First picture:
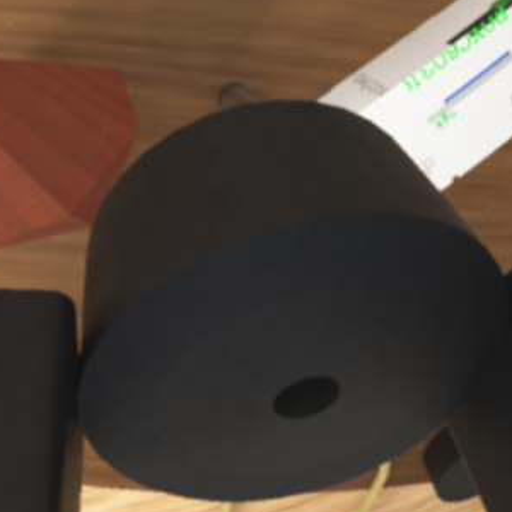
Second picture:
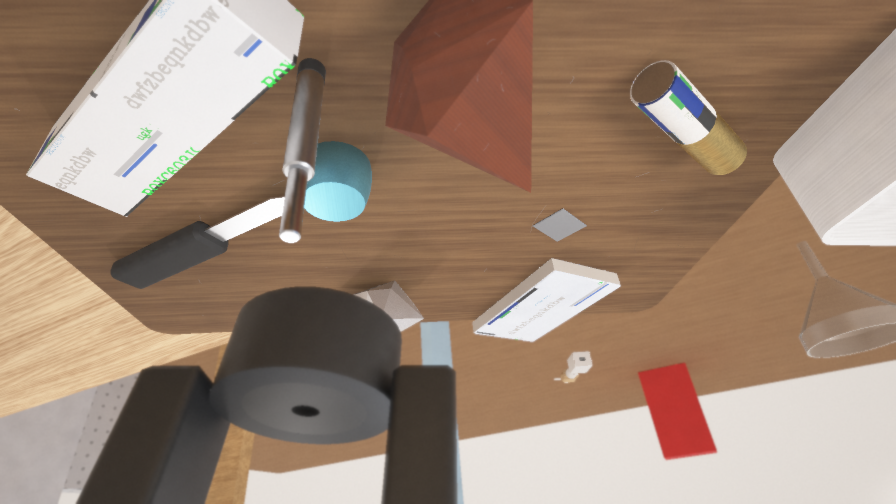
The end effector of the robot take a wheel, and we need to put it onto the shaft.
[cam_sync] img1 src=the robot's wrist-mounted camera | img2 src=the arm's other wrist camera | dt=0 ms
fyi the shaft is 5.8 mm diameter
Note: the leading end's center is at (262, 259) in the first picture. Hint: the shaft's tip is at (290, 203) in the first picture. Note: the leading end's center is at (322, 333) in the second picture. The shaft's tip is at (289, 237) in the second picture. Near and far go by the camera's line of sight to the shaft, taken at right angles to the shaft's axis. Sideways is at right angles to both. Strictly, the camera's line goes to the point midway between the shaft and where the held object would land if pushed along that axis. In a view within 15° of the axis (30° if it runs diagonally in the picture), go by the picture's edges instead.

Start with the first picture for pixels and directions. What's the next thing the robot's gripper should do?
Tilt the wheel's rear end 10° nearer to the camera, pivoting on its leading end. Move the wheel 6.3 mm to the right and 8.6 mm further from the camera. Then slide it straight on.
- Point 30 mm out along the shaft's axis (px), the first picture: (341, 307)
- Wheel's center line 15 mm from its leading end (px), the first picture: (294, 357)
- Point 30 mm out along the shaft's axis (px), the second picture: (276, 340)
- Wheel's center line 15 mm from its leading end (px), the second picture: (310, 389)
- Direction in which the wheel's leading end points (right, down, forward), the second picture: [0.00, -0.74, 0.67]
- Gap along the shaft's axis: 26.9 mm
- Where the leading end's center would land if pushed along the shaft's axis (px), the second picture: (328, 245)
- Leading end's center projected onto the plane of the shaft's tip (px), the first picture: (235, 174)
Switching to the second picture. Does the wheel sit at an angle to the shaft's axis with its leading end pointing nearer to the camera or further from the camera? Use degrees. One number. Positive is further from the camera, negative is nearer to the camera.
8
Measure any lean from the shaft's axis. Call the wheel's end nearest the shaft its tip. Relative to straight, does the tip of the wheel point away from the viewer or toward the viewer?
away
